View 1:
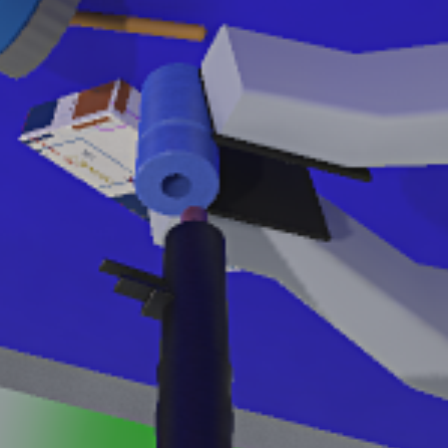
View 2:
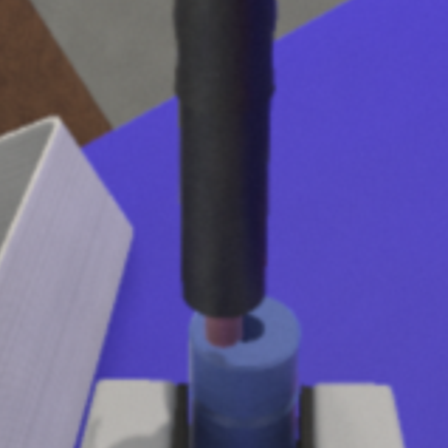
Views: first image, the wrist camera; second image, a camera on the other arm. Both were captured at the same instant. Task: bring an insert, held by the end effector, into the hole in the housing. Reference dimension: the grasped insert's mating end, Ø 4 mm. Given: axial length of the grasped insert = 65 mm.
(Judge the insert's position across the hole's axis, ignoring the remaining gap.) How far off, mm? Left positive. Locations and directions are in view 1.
-2.7 mm

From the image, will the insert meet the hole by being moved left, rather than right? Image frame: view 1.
Yes

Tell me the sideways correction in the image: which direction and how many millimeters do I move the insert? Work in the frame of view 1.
Left, 2.7 mm

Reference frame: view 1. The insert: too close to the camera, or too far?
Too far
